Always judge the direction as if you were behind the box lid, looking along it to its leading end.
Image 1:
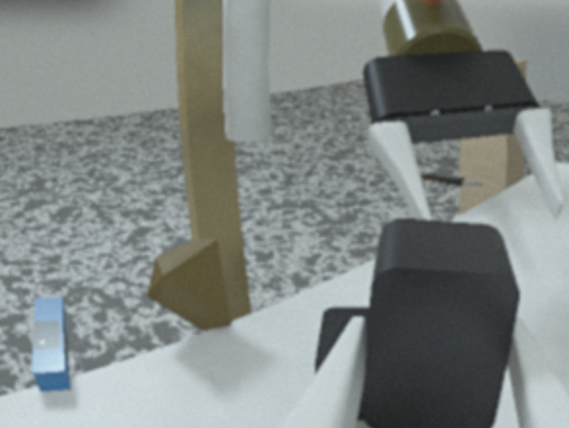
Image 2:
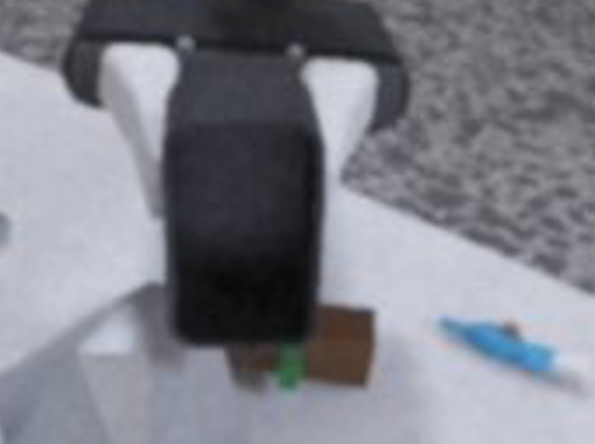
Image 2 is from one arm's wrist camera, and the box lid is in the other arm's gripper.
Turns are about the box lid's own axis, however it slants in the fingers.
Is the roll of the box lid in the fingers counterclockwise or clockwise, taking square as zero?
Clockwise
